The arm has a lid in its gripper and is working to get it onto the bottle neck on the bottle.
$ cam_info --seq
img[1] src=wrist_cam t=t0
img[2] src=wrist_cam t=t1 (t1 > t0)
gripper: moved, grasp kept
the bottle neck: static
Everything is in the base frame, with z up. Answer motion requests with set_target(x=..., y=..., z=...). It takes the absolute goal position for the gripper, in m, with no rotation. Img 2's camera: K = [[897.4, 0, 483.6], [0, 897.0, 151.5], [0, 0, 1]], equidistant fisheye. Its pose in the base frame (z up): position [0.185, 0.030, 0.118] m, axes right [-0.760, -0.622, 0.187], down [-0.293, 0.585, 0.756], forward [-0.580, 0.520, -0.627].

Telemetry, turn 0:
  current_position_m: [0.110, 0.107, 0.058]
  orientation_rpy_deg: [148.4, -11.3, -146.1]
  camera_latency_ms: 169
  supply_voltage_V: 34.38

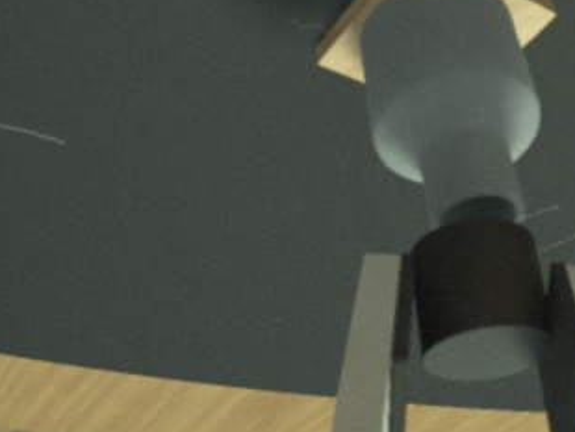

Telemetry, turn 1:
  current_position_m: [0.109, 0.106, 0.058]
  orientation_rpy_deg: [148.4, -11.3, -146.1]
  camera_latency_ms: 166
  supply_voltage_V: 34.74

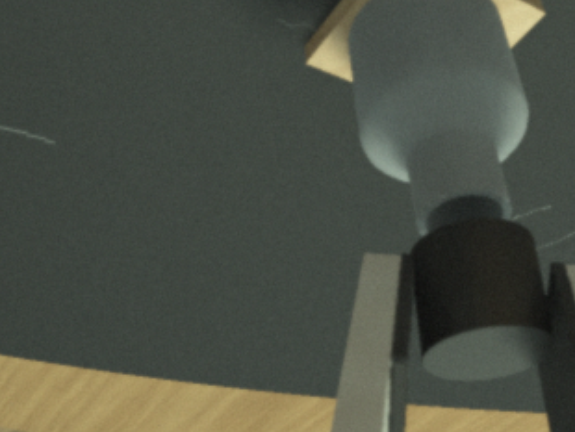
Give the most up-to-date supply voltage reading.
34.74 V

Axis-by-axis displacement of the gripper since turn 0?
[-0.001, -0.001, 0.000]

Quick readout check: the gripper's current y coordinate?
0.106 m

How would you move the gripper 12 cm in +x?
set_target(x=0.229, y=0.106, z=0.058)
